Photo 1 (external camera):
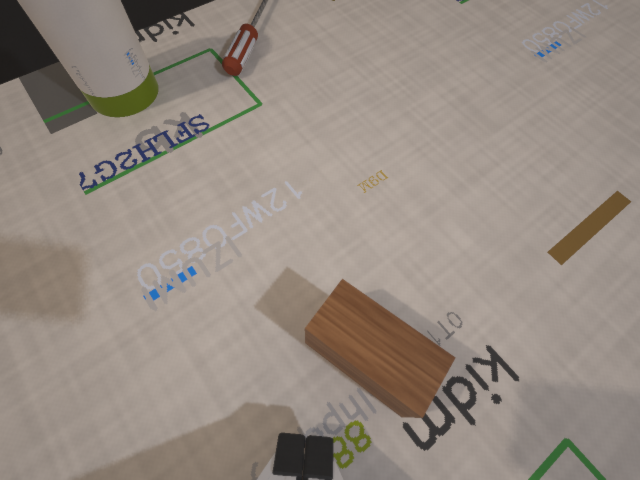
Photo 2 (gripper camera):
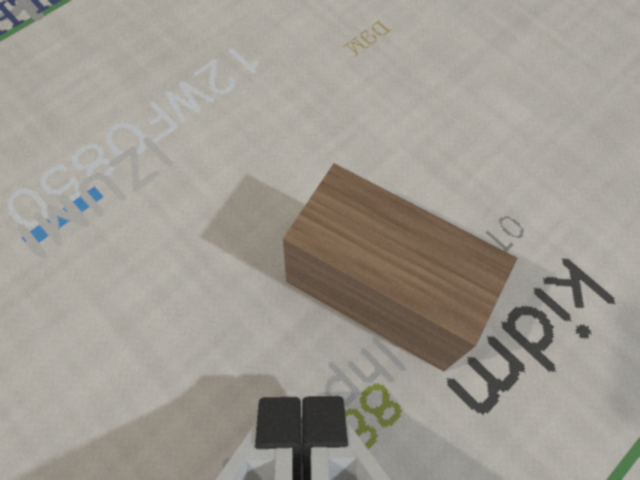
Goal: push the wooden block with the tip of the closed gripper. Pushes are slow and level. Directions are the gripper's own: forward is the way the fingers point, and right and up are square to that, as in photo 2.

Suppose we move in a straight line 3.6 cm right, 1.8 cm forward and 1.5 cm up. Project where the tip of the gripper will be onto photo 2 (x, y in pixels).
(444, 327)

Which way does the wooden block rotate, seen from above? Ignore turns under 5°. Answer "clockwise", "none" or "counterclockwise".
counterclockwise

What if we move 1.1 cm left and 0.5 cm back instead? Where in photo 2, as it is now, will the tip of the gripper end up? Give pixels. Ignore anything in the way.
(251, 445)

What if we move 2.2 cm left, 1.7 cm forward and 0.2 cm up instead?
(216, 375)
